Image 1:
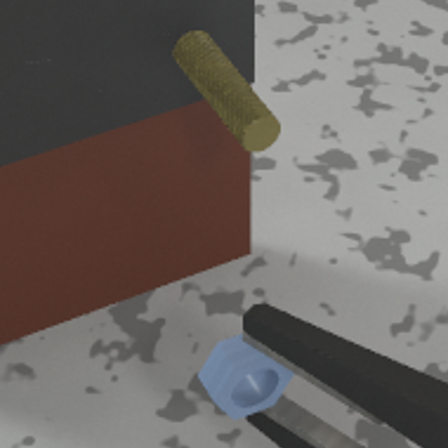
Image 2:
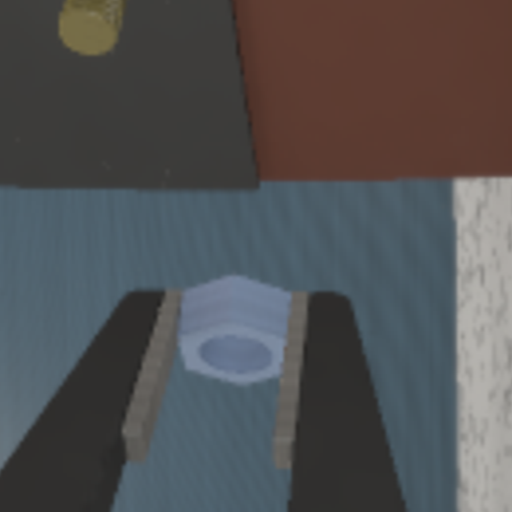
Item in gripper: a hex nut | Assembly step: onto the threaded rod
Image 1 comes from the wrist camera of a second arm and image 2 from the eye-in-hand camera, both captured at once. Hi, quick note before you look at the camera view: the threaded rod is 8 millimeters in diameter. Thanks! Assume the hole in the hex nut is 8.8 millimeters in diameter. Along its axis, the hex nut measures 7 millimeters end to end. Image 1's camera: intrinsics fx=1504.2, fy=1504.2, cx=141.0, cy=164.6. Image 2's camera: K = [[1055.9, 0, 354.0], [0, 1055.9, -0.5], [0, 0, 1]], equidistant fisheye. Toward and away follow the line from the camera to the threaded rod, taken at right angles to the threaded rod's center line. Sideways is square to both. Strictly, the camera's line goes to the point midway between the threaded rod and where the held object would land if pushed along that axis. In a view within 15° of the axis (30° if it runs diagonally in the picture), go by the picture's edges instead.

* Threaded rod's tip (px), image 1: (261, 135)
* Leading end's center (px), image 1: (236, 359)
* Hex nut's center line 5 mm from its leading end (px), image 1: (250, 380)
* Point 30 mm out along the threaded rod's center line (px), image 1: (348, 244)
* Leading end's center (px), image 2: (240, 307)
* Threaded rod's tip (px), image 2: (86, 34)
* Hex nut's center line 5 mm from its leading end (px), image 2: (237, 342)
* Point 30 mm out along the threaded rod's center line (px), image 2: (36, 218)
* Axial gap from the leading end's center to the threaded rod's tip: 28 mm
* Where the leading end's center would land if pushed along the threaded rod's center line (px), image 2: (256, 136)
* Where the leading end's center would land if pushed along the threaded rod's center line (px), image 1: (165, 252)
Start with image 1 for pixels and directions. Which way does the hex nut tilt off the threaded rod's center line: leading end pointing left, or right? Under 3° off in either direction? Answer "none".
none
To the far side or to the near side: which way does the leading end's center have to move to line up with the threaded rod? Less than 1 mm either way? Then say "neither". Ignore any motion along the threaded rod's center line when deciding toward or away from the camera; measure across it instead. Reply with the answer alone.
Near side
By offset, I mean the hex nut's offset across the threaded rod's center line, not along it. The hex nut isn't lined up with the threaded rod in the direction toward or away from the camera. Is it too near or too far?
Too far
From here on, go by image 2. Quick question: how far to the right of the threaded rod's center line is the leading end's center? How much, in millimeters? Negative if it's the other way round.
25
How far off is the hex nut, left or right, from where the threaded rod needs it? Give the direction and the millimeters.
25 mm right
